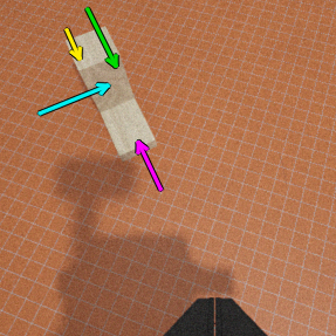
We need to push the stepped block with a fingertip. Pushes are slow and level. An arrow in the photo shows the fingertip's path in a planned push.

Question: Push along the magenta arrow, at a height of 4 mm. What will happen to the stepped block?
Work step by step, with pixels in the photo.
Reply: The push goes from (160, 189) to (138, 142).
In the photo, it goes mostly up.
The center of mass is at (109, 86). Projected to the push's height, it's at (116, 103).
The push's line passes through the center of mass.
Pushing up, through the center of mass, slides it with almost no turn.
Answer: It slides along with almost no turn.
